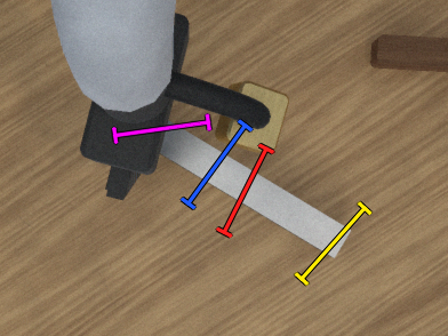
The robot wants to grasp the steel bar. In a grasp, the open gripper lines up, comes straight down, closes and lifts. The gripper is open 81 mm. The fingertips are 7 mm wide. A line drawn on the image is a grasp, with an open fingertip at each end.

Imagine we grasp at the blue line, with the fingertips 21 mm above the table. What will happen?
The fingers miss it, and close on air.
